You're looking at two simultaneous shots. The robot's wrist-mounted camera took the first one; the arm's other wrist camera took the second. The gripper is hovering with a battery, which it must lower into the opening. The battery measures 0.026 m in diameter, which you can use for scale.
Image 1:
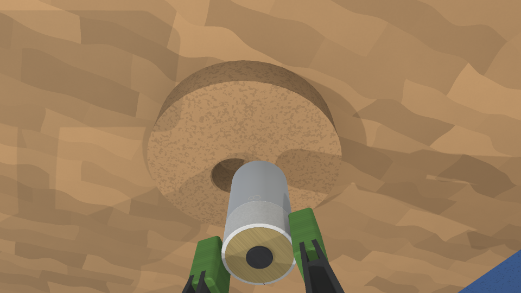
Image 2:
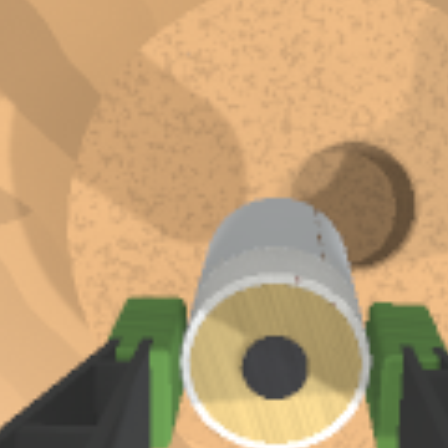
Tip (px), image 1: (259, 185)
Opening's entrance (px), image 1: (235, 177)
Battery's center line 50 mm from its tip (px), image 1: (259, 256)
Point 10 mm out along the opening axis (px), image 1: (234, 190)
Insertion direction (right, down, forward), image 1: [-0.01, -0.62, 0.79]
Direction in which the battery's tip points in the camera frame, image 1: [0.00, -0.39, 0.92]
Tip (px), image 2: (276, 265)
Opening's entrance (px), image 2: (353, 204)
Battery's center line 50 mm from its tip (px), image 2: (275, 366)
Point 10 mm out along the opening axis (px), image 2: (362, 202)
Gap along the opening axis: 25 mm
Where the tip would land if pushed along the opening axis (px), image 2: (266, 263)
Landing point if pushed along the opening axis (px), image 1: (258, 152)

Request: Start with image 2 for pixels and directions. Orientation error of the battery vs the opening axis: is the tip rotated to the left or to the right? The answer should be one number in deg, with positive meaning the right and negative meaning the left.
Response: 5

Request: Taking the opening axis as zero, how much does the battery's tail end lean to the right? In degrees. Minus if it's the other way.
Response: -5

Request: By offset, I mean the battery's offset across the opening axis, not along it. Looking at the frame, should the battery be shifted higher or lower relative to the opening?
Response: Higher

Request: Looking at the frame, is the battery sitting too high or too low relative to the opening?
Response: Too low

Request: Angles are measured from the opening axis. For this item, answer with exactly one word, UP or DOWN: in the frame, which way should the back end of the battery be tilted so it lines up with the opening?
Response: UP

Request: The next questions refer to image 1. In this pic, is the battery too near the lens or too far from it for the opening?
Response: Too near
